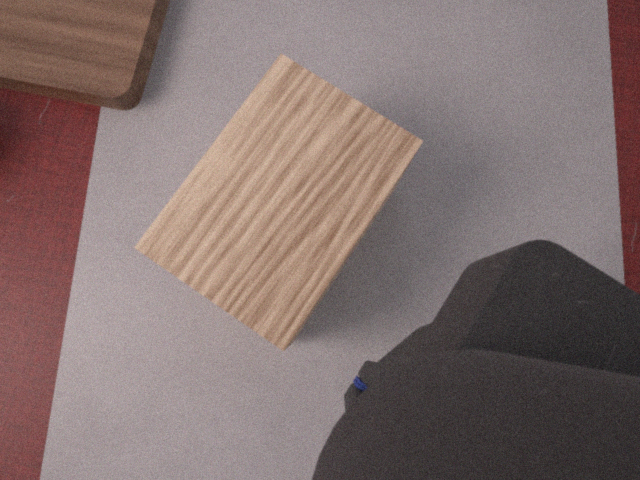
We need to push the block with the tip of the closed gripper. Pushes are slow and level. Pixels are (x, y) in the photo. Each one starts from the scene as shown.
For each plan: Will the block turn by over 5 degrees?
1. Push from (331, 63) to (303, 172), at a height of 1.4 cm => No
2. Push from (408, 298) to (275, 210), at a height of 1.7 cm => No
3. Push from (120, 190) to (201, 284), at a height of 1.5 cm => Yes
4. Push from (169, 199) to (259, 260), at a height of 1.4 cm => Yes
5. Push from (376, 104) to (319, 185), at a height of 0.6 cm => No
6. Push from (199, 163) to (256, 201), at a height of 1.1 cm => No
